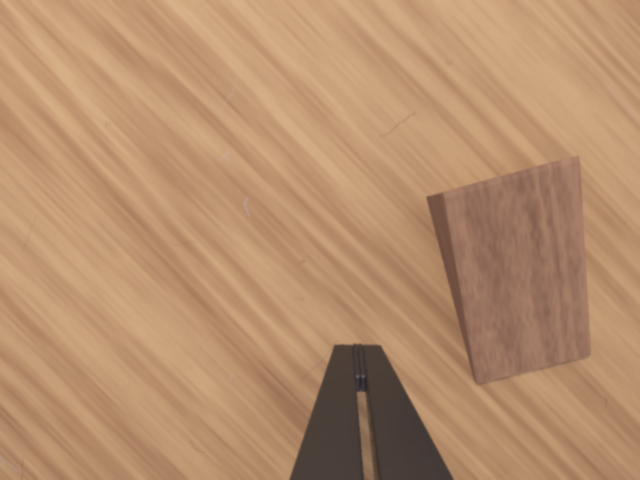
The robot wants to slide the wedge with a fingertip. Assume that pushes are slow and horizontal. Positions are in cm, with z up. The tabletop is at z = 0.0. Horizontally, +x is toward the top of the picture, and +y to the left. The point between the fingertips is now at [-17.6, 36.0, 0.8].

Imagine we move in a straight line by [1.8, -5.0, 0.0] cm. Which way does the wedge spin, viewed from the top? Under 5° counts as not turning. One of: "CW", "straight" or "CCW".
CCW
